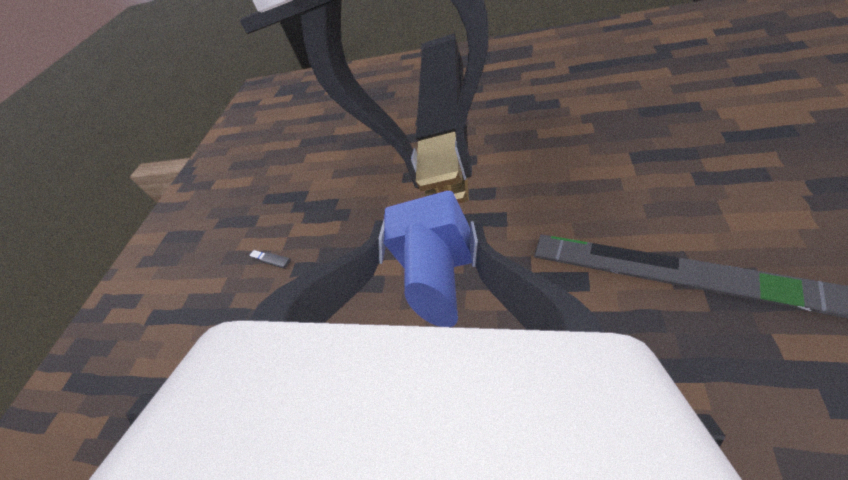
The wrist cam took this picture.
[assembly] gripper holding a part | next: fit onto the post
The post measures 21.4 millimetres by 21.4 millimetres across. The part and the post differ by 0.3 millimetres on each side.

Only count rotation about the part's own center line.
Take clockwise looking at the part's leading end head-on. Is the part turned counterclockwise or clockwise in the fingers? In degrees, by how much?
21 degrees clockwise
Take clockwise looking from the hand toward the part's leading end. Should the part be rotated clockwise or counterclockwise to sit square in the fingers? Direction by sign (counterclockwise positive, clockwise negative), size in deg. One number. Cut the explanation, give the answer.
-21
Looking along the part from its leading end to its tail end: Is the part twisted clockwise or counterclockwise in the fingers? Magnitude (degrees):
21 degrees clockwise
